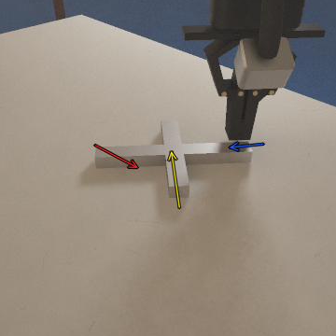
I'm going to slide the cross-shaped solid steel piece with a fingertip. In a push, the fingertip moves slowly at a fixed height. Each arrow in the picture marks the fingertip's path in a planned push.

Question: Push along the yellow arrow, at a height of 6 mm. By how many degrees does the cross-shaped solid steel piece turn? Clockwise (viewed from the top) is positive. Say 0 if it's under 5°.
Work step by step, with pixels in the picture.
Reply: The push goes from (179, 207) to (171, 152).
In the picture, it goes mostly up.
The center of mass is at (173, 154).
The push's line passes through the center of mass.
Pushing up, through the center of mass, slides it with almost no turn.
Answer: 0
